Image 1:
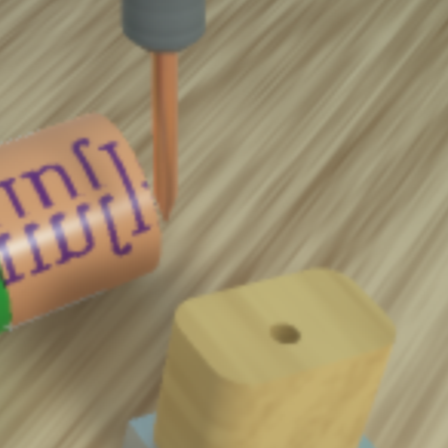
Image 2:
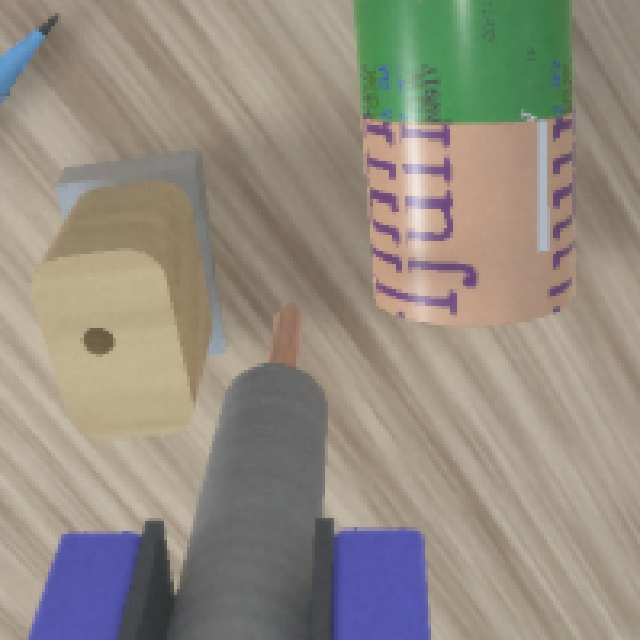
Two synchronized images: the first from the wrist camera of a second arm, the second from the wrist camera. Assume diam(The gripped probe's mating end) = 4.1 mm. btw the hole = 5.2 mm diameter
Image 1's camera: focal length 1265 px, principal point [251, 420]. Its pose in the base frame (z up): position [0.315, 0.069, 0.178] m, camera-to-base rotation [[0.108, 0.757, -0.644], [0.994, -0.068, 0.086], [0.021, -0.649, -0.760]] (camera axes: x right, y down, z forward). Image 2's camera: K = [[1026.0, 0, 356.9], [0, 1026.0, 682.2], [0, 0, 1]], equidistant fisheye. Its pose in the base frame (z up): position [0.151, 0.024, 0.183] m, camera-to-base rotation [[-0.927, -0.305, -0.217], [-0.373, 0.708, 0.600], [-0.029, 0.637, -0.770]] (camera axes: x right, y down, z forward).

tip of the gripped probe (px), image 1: [166, 221]
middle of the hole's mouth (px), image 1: [284, 333]
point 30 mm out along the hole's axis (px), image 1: [326, 178]
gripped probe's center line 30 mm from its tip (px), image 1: [164, 68]
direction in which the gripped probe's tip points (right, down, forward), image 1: [-0.04, 0.68, 0.73]
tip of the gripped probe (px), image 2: [292, 303]
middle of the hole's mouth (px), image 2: [98, 341]
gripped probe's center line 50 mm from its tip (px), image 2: [267, 463]
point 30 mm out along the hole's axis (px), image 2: [54, 456]
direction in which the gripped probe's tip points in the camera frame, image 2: [0.00, -0.67, 0.75]
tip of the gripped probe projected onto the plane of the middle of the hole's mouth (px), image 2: [292, 299]
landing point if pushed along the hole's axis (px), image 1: [165, 227]
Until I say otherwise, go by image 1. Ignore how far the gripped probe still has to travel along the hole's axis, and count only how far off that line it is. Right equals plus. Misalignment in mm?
-23.5 mm
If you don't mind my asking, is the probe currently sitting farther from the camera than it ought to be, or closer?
farther
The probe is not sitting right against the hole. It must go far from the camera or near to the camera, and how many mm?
Near to the camera, by 21.9 mm.
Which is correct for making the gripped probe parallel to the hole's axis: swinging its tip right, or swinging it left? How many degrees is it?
left, 8 degrees
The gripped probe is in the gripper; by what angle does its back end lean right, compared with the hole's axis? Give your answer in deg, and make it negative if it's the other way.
-8
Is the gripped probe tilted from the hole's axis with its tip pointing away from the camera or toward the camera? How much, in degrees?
away, 4 degrees
